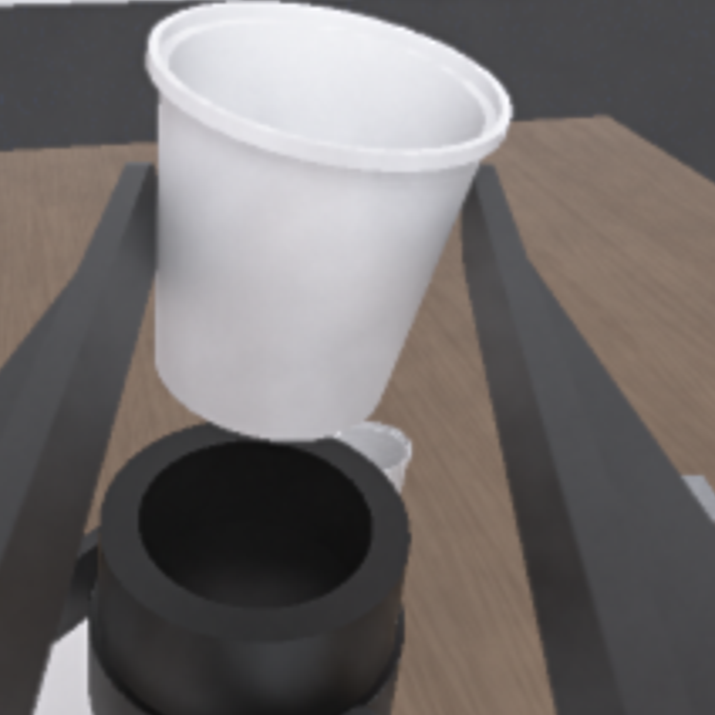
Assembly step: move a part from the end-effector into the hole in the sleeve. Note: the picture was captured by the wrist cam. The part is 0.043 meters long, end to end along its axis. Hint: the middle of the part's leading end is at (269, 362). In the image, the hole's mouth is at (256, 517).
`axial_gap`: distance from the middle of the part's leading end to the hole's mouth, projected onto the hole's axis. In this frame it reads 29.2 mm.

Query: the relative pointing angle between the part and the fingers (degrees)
87.2

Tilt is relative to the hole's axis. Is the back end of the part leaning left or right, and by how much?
Right, 5.7°

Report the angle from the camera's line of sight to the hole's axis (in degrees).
47.0

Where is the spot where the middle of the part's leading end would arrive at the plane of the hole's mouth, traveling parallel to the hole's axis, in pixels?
(255, 528)

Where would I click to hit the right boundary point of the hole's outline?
(373, 526)

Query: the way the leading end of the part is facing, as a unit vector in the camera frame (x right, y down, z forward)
[-0.19, 0.87, 0.46]

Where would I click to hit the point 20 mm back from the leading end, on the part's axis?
(297, 234)

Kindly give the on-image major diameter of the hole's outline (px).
236

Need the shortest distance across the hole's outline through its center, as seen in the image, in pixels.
167

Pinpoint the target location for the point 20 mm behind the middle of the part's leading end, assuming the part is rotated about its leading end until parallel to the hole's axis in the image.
(281, 231)

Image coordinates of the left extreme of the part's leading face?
(155, 343)

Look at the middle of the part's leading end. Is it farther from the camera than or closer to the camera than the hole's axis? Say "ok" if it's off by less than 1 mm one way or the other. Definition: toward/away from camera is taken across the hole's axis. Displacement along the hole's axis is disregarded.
closer

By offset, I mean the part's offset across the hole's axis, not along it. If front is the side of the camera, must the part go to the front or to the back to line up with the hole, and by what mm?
To the back, 2.4 mm.
